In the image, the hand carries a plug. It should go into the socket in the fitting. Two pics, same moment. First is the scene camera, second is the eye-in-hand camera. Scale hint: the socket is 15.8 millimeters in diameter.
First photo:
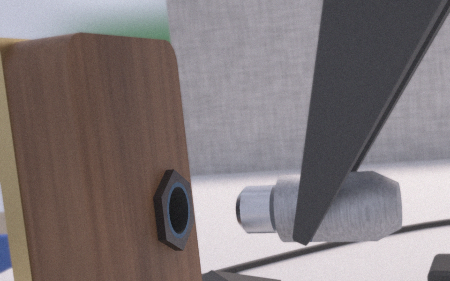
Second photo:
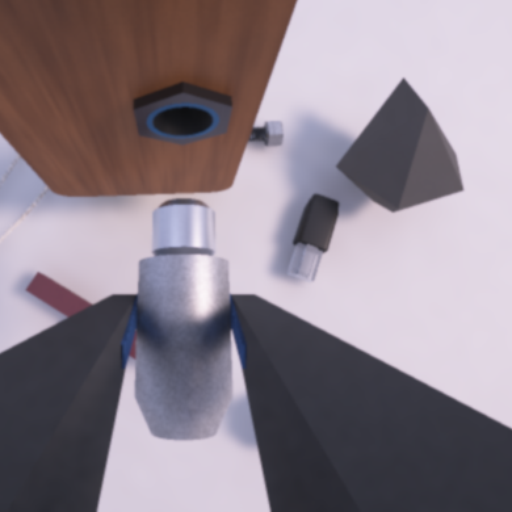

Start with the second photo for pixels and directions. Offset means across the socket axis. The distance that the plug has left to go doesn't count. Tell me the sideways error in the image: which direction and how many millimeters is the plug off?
Left, 0.6 mm
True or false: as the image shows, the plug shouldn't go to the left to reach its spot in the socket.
True
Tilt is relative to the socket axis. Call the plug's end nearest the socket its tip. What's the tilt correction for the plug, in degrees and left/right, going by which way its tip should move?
2° left
